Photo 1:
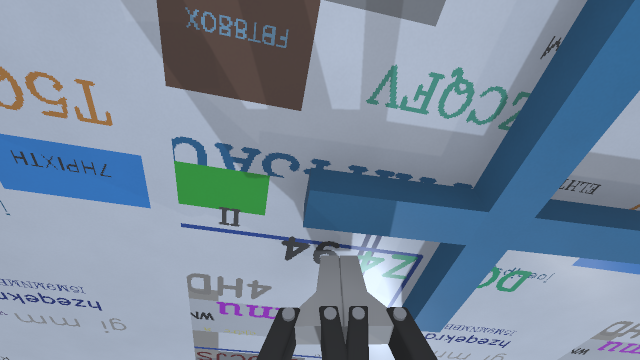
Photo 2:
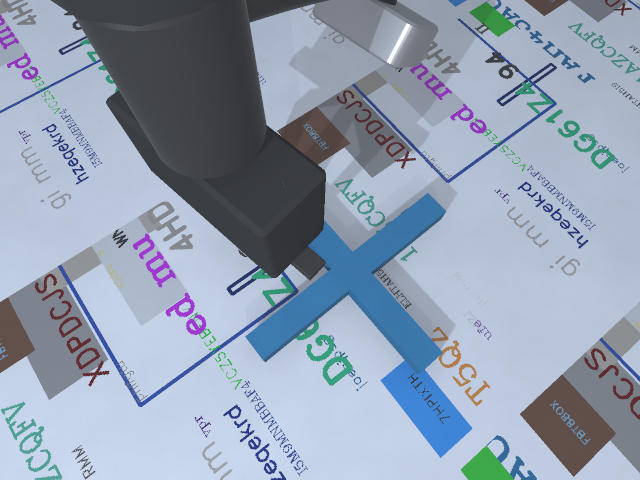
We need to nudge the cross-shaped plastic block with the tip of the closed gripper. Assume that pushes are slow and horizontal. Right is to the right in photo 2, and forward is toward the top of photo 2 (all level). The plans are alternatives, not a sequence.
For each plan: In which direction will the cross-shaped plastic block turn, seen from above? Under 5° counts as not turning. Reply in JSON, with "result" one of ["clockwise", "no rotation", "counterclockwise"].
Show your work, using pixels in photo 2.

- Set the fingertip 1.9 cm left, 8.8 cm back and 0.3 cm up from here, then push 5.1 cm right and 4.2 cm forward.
Center of mass: (350, 273)
Path: (212, 387) to (300, 316)
Looking along the push, its line passes 0.2 cm right of the center of mass.
That leaves almost no lever to turn it.
Answer: {"result": "no rotation"}

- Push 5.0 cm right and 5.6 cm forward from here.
Center of mass: (350, 273)
Path: (253, 249) to (328, 175)
Looking along the push, its line passes 5.9 cm left of the center of mass.
Pushing on the left turns it clockwise.
Answer: {"result": "clockwise"}

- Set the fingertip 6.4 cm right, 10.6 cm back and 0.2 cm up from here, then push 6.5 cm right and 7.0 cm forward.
Center of mass: (350, 273)
Path: (354, 420) to (452, 301)
Looking along the push, its line passes 6.0 cm right of the center of mass.
Pushing on the right turns it counterclockwise.
Answer: {"result": "counterclockwise"}

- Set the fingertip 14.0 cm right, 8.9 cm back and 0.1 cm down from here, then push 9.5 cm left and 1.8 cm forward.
Center of mass: (350, 273)
Path: (479, 390) to (320, 358)
Looking along the push, its line passes 5.7 cm left of the center of mass.
Pushing on the left turns it clockwise.
Answer: {"result": "clockwise"}

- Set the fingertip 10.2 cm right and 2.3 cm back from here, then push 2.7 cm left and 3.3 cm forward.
Center of mass: (350, 273)
Path: (409, 282) to (365, 234)
Looking along the push, its line passes 2.6 cm right of the center of mass.
Pushing on the right turns it counterclockwise.
Answer: {"result": "counterclockwise"}

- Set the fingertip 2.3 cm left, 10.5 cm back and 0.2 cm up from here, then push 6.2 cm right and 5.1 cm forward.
Center of mass: (350, 273)
Path: (203, 418) to (310, 330)
Looking along the push, its line passes 1.2 cm right of the center of mass.
The fingertip meets that side 45° from head-on, so it slides along it, and the force ends up near the center of mass.
Answer: {"result": "no rotation"}

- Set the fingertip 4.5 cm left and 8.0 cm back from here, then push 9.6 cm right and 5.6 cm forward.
Center of mass: (350, 273)
Path: (172, 373) to (330, 284)
The line of the push goes through the center of mass.
The fingertip meets that side 53° from head-on, so it slides along it, and the force ends up right of the center of mass.
That turns it counterclockwise.
Answer: {"result": "counterclockwise"}

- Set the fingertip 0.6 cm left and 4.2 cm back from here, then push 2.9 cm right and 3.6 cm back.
Center of mass: (350, 273)
Path: (240, 311) to (285, 370)
Looking along the push, its line passes 7.0 cm right of the center of mass.
Pushing on the right turns it counterclockwise.
Answer: {"result": "counterclockwise"}
